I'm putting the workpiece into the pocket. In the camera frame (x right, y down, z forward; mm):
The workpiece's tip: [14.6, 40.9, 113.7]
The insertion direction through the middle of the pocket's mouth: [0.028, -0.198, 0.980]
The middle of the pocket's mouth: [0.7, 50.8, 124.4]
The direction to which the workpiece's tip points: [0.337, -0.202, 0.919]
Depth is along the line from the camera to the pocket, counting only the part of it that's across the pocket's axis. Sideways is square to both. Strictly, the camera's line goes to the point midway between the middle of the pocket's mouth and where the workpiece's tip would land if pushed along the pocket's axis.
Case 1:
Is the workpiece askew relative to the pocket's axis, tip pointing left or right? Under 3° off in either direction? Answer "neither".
Right

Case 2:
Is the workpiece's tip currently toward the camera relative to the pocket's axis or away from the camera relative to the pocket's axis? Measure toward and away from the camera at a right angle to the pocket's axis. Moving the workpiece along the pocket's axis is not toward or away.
Toward

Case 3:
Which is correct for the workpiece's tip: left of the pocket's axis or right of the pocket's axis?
Right
